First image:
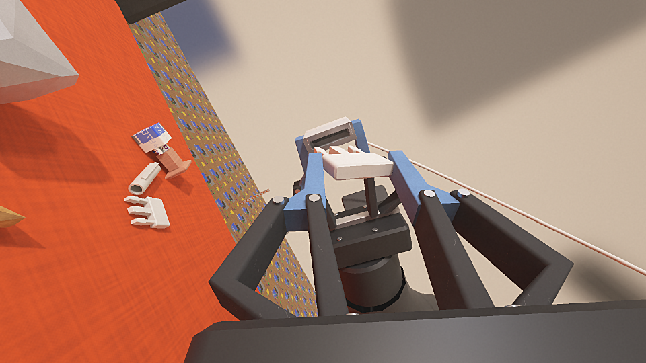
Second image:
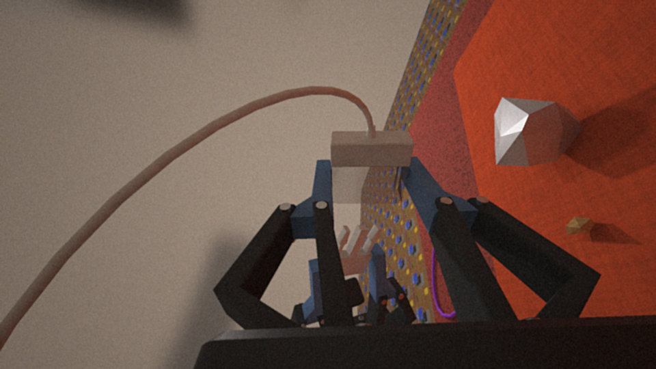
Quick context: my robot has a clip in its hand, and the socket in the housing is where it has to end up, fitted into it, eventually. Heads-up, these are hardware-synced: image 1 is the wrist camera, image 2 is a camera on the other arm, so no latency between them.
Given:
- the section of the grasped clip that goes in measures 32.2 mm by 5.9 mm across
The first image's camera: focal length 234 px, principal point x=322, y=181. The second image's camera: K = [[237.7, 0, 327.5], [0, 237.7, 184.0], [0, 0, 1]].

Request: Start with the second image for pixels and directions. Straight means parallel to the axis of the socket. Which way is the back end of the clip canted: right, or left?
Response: It's canted left.
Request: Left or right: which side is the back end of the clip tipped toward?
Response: Left
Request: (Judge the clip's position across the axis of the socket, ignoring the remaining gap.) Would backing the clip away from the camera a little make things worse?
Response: No
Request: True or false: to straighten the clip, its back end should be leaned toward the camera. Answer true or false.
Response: false
